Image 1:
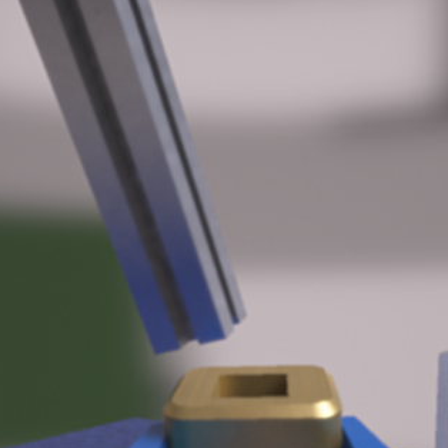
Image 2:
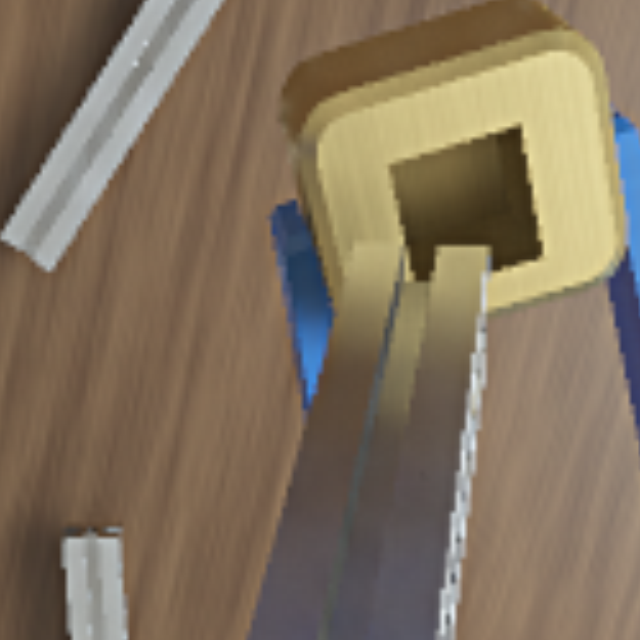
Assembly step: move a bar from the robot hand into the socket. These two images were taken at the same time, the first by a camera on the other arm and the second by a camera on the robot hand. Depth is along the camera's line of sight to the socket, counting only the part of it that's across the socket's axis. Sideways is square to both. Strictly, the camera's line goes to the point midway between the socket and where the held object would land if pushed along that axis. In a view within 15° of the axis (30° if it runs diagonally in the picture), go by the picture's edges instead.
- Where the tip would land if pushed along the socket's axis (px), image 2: x=402, y=275
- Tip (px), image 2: x=420, y=308
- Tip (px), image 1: x=203, y=334
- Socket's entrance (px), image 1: x=251, y=385
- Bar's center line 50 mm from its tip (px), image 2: x=378, y=531
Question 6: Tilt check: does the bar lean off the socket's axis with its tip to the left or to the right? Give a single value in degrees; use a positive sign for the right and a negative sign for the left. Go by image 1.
+15.0
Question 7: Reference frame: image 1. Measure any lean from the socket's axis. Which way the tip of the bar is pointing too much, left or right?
It points too much to the right.
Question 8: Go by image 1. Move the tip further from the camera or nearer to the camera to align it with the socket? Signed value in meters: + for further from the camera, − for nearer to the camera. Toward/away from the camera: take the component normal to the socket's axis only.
+0.0041
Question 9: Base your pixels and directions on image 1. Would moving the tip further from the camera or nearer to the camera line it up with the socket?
Further
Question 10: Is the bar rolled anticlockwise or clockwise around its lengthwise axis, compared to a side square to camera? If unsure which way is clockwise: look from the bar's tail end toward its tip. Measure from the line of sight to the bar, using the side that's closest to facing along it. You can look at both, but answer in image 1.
Clockwise
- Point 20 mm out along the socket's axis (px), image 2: x=501, y=262
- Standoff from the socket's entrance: 0.0125 m
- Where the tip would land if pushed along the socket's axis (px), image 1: x=207, y=393
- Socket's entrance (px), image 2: x=467, y=211
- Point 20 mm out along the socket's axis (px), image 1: x=247, y=291
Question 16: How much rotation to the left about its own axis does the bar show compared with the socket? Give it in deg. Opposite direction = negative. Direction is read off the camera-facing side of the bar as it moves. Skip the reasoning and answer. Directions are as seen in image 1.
+12.5
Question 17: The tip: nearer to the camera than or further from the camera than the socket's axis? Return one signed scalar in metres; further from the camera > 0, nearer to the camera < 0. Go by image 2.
+0.0020
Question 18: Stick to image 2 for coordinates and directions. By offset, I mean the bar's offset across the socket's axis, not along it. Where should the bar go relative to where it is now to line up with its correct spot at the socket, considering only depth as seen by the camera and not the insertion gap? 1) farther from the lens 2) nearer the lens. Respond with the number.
2
